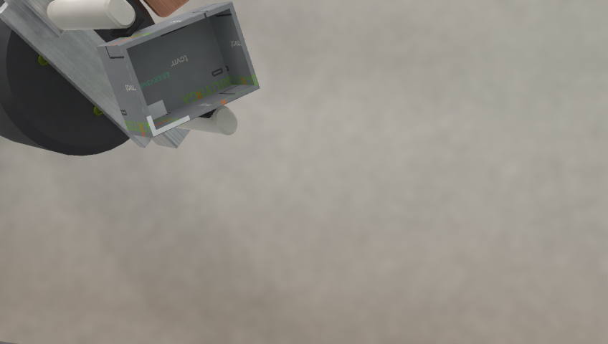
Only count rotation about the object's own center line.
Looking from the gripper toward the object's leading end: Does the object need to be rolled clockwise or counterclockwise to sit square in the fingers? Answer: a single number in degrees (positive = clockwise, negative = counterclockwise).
27
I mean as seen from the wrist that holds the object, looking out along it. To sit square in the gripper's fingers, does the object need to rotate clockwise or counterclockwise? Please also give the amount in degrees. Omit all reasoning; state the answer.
27 degrees clockwise
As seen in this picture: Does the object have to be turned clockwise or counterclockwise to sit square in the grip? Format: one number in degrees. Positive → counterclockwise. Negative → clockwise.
27
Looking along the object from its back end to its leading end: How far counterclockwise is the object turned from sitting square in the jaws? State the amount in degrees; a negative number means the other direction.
27
